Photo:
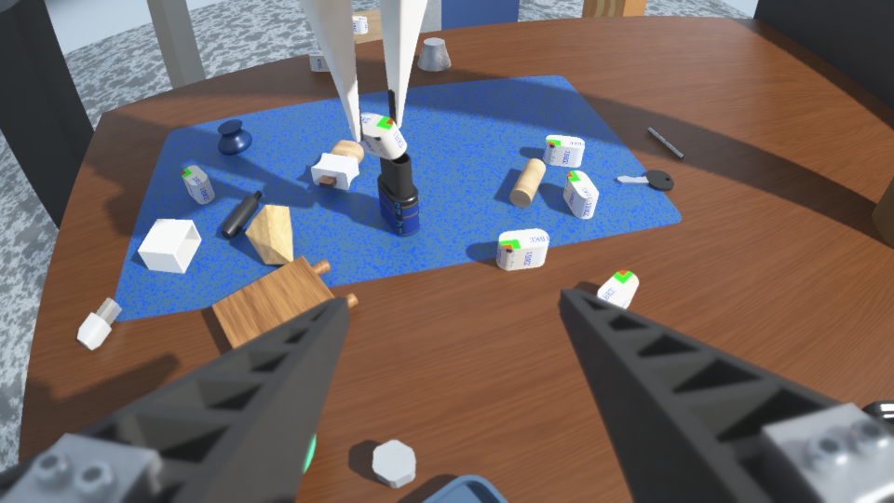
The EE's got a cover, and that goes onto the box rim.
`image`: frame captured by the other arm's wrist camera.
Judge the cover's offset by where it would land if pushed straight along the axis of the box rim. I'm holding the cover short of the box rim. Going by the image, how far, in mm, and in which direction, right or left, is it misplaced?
5.4 mm, left
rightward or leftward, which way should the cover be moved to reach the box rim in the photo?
rightward
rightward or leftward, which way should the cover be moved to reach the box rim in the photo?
rightward
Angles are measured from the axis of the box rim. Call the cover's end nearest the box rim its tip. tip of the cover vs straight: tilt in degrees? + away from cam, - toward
+8°
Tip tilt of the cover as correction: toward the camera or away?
As correction, the tip should be tilted 8° toward the camera.
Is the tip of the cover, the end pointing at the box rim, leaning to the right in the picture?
Yes
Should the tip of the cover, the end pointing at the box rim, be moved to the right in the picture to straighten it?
No
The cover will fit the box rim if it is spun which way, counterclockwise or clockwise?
clockwise
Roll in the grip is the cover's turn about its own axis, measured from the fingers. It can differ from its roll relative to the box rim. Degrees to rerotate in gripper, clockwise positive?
+20°
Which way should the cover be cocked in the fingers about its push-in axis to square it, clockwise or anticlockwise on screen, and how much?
clockwise, 20°
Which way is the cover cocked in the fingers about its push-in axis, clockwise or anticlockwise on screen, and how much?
anticlockwise, 20°
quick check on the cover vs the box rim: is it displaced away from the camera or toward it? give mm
toward the camera, 3.6 mm
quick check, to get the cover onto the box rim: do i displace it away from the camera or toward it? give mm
away from the camera, 3.6 mm
